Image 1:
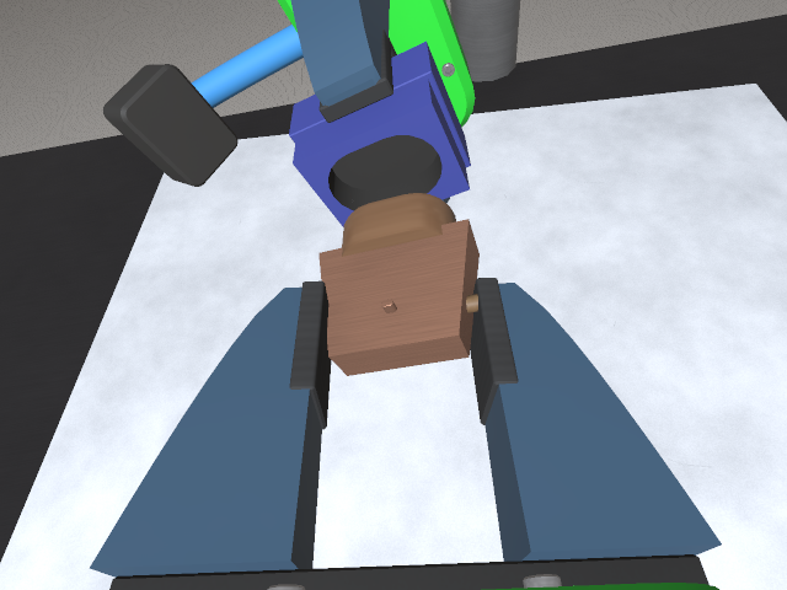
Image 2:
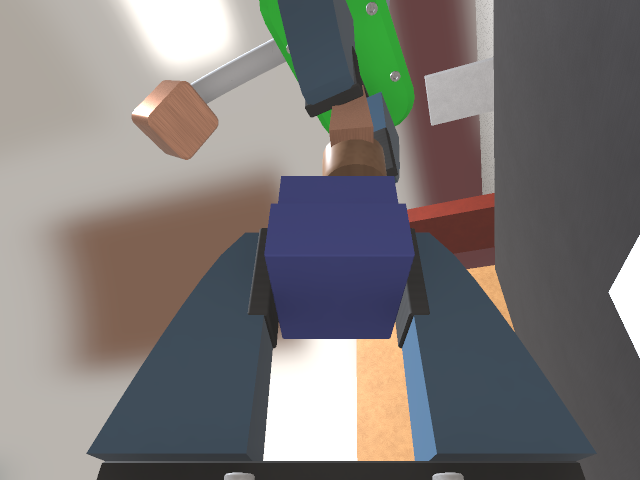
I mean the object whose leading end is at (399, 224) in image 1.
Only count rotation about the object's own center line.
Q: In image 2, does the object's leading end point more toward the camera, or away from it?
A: toward
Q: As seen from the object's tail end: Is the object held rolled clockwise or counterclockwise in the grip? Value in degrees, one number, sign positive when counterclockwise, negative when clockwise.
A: +19
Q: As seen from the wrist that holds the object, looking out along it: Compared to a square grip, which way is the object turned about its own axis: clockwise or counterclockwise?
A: counterclockwise
